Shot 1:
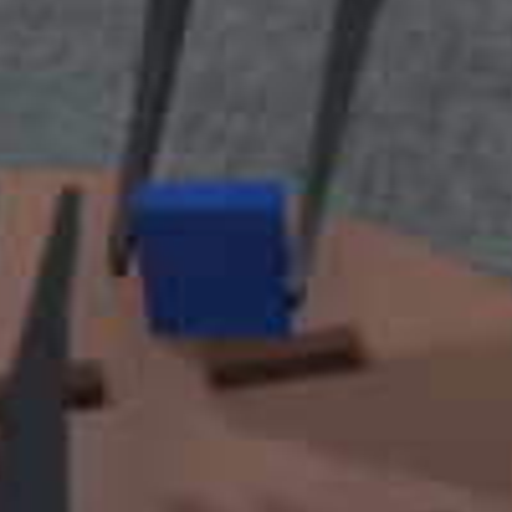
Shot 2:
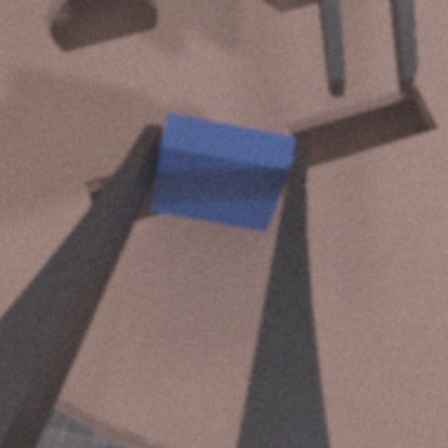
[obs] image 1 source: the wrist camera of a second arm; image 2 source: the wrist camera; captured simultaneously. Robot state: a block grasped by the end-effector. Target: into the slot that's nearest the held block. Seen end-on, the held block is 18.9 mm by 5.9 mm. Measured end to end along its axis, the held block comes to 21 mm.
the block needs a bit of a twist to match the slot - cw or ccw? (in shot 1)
ccw

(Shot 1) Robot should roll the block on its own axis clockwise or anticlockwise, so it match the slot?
anticlockwise

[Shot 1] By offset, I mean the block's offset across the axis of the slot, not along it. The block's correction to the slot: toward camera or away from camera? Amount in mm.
Toward camera, 4.0 mm.

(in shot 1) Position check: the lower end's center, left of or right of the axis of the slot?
left

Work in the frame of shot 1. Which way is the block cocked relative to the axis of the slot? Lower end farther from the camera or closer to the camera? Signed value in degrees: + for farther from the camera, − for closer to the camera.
3

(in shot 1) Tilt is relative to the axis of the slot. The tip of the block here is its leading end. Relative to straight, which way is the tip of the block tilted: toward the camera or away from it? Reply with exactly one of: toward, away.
away

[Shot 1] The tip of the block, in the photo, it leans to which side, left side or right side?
right
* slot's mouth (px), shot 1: (287, 357)
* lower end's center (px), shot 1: (223, 322)
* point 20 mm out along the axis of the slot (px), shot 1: (299, 228)
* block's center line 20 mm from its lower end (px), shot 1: (206, 199)
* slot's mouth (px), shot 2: (159, 187)
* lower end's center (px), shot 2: (211, 206)
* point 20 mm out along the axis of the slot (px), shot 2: (149, 128)
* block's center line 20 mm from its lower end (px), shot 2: (228, 143)
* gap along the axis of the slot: 1.7 mm
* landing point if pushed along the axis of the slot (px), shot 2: (211, 210)
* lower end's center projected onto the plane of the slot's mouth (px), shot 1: (222, 332)
